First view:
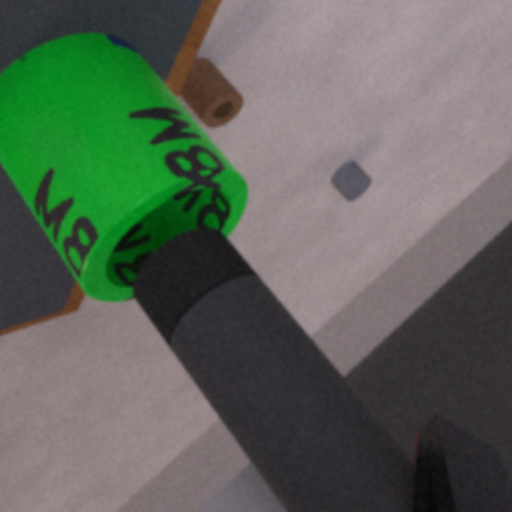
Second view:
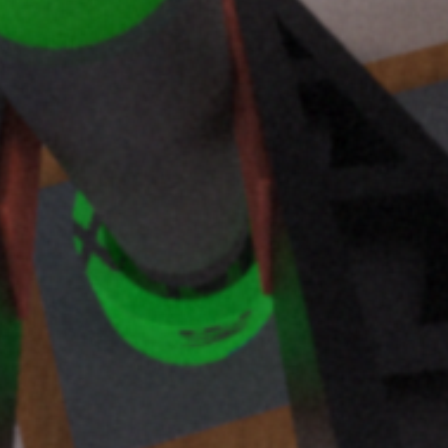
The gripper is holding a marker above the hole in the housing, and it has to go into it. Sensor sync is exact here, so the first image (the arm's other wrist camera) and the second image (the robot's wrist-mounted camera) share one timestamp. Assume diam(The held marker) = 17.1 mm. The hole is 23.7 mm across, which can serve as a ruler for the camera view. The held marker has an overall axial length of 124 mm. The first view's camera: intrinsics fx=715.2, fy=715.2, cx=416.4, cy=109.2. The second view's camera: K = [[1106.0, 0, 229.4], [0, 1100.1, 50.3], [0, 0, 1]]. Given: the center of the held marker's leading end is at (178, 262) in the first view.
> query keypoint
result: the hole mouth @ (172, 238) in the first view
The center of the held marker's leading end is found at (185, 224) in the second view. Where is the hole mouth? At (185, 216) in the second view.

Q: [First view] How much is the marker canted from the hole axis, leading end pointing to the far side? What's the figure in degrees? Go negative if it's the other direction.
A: 4
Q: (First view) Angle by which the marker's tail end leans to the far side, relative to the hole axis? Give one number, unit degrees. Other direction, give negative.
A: -4
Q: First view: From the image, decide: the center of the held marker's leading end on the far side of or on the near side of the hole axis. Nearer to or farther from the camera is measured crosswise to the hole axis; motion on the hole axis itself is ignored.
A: Near side
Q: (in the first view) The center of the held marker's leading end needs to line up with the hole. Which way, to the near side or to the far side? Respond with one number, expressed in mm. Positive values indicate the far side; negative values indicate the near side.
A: 2.0
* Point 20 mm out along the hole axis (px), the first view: (237, 326)
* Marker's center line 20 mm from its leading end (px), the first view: (246, 350)
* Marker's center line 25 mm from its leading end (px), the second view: (168, 182)
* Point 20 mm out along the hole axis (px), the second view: (182, 176)
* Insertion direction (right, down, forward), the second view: [-0.02, 0.39, 0.92]
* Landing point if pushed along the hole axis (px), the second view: (186, 233)
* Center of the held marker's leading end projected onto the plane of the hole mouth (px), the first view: (161, 239)
